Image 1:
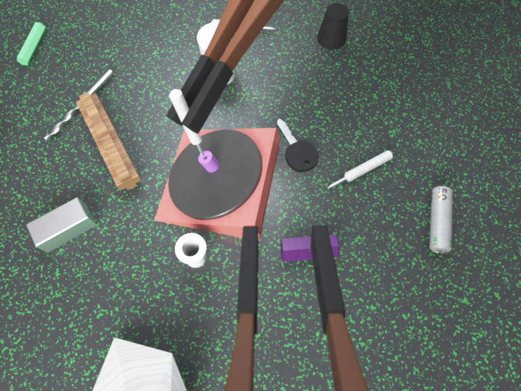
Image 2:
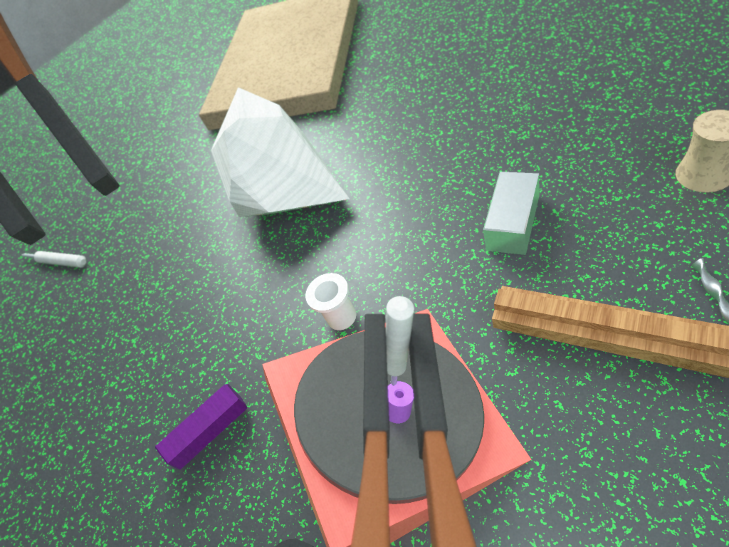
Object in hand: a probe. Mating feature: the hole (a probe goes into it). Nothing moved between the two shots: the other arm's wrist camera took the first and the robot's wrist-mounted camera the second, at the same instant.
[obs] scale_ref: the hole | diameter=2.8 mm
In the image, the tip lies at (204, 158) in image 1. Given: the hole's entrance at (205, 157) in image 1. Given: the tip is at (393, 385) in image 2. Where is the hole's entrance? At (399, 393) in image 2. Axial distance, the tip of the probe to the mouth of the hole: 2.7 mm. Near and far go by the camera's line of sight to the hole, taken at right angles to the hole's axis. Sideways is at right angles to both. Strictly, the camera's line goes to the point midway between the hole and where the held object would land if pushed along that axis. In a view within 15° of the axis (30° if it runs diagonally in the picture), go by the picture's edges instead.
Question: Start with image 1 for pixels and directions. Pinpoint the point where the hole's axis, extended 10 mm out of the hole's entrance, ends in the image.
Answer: (198, 149)
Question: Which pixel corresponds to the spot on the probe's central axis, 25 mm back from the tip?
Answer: (192, 131)
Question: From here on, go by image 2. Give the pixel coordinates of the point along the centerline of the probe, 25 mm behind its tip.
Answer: (396, 354)
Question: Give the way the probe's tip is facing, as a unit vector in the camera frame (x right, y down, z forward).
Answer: [0.01, 0.55, 0.83]
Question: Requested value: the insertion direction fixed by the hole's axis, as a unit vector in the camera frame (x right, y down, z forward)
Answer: [-0.03, 0.70, 0.71]
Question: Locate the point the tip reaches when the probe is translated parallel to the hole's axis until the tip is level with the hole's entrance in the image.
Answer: (392, 389)
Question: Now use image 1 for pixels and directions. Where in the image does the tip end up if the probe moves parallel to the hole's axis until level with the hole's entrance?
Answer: (206, 160)
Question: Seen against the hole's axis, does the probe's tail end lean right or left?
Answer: right
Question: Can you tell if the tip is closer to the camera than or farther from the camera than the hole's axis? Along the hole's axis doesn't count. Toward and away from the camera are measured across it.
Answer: closer
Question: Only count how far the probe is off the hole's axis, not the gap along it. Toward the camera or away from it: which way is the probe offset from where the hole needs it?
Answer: Toward
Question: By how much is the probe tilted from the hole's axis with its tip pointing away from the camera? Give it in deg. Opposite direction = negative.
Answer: -1
